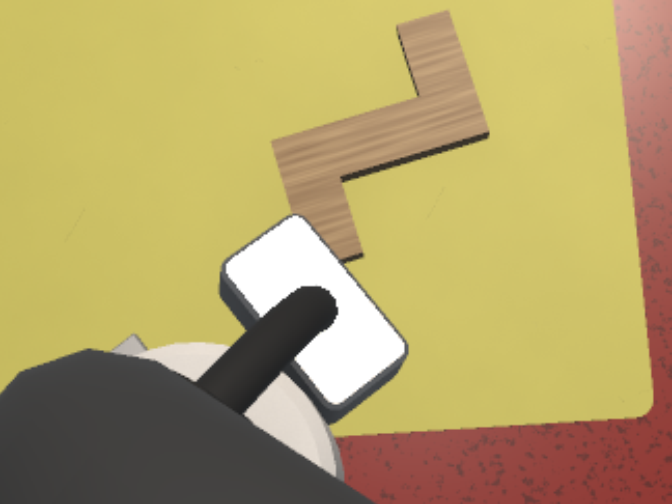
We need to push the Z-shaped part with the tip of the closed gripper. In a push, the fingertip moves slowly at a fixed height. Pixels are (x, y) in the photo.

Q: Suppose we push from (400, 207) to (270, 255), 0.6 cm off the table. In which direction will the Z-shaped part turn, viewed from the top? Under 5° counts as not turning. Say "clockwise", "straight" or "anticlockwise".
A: clockwise
